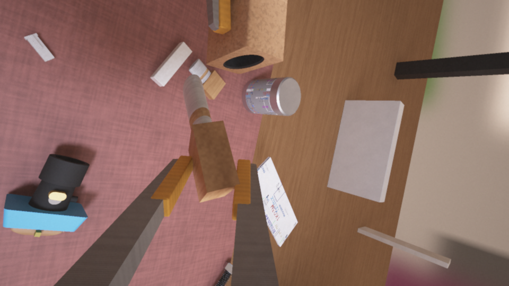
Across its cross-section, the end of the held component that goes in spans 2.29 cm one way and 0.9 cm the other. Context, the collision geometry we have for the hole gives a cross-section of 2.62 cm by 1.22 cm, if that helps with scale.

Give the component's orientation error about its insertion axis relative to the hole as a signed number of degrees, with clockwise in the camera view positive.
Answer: -20°
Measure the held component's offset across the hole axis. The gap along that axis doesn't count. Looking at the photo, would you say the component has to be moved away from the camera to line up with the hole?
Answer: Yes
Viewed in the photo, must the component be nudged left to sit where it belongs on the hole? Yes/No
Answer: No
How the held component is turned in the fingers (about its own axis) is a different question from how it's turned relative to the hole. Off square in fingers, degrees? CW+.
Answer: +14°
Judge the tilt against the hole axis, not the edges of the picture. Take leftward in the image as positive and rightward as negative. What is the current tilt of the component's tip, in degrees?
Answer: 17°
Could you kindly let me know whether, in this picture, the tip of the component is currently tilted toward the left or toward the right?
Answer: The tip is tilted toward the left.
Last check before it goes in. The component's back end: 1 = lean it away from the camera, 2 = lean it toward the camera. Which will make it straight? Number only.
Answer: 1
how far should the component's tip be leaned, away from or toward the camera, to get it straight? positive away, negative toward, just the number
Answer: -19°
